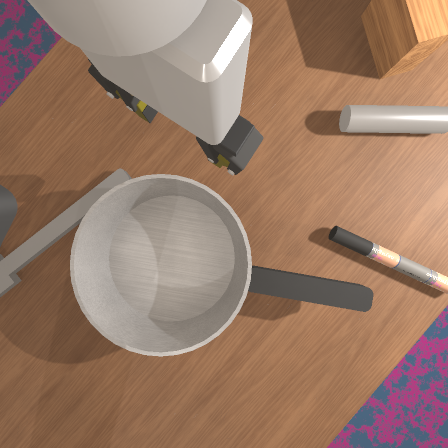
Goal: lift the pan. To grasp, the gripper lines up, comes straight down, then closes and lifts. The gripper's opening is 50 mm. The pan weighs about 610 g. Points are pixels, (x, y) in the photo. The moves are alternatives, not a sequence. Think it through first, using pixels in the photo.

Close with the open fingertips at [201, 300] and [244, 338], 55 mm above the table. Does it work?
Way in: clear.
Between the pads: nothing. They close 3 mm short of it.
Answer: No

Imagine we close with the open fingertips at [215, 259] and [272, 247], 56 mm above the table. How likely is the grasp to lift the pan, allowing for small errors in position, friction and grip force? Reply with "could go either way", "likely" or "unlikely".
Way in: clear.
Between the pads: nothing. They close 4 mm short of it.
Answer: unlikely
